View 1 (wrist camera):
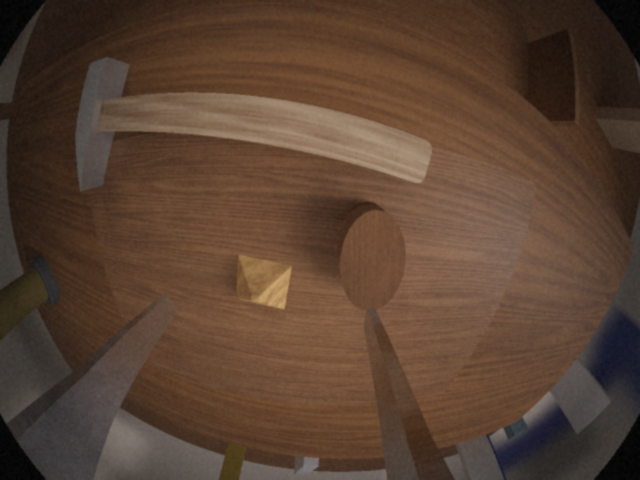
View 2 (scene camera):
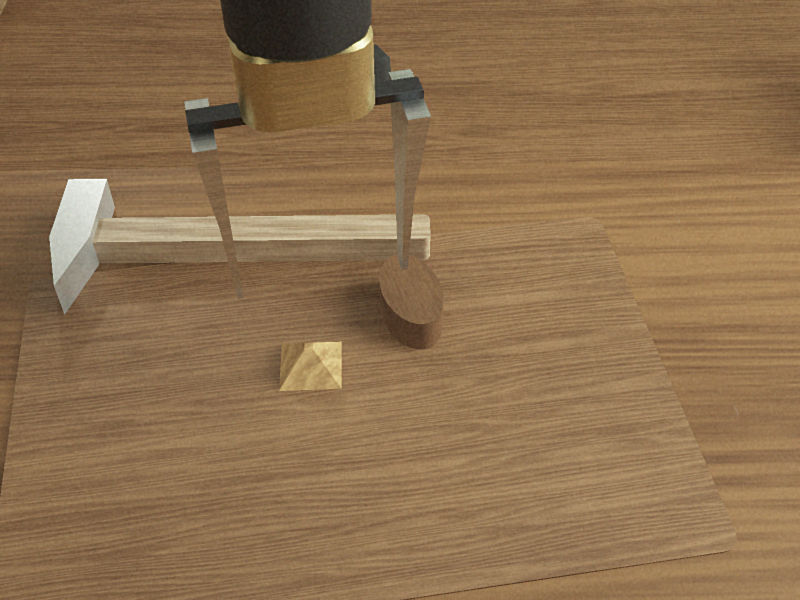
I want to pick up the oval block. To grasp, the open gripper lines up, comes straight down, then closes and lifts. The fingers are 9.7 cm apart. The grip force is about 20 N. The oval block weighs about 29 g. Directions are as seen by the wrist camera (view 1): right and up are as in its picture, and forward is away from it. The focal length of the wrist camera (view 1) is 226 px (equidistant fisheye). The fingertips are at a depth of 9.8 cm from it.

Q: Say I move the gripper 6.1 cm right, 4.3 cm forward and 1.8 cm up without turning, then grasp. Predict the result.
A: It's held firmly, and lifts cleanly.
